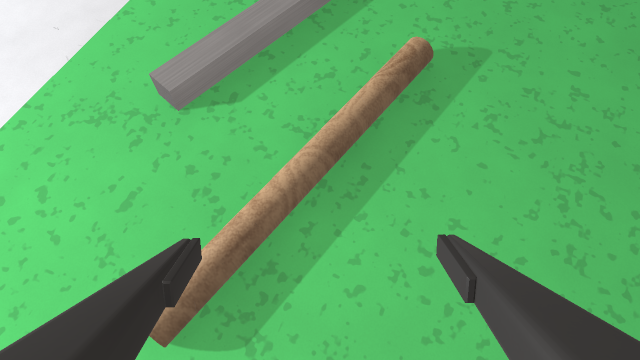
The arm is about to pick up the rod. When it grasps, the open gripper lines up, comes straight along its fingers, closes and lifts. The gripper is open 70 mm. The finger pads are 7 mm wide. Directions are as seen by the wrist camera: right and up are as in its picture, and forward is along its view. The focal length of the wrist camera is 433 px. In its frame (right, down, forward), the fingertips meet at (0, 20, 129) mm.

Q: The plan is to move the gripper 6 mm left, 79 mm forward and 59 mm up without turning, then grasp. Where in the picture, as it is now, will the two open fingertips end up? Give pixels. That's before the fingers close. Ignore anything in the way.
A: (233, 99) and (379, 97)

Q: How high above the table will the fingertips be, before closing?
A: 32 mm

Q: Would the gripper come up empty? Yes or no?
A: Yes
